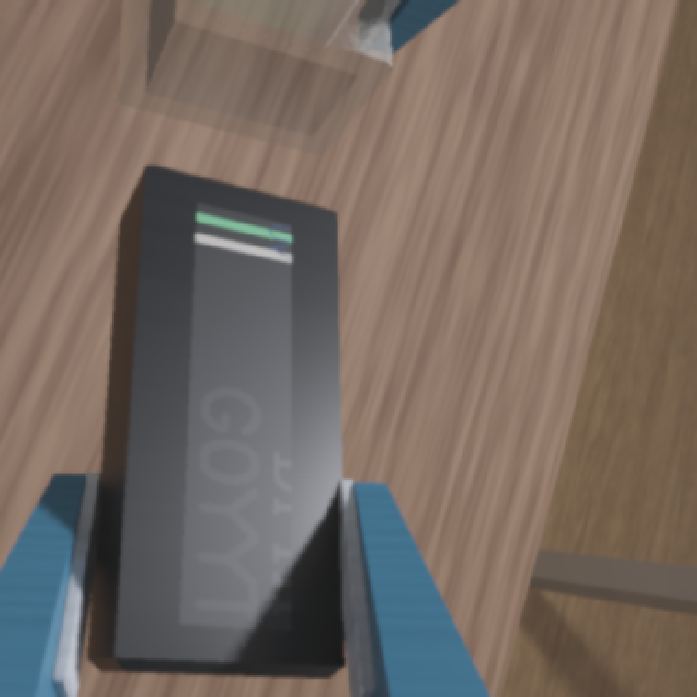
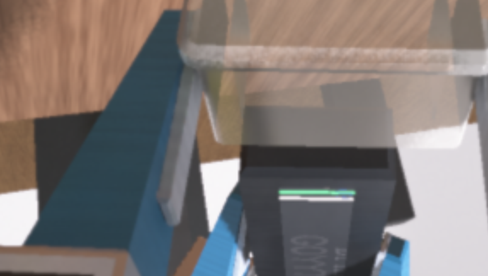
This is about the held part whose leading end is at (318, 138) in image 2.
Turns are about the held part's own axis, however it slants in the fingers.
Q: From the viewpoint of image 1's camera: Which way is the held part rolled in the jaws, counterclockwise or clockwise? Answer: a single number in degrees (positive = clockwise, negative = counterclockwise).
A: 20.5

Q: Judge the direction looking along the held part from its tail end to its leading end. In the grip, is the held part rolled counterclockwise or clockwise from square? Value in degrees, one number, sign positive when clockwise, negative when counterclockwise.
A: 20.5

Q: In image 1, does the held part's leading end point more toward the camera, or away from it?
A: away

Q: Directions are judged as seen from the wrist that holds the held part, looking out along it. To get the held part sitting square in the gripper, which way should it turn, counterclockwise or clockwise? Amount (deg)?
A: counterclockwise, 20.5 degrees

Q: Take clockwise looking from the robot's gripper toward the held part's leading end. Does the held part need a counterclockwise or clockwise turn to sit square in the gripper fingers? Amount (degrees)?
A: counterclockwise, 20.5 degrees

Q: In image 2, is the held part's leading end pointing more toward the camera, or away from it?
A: toward
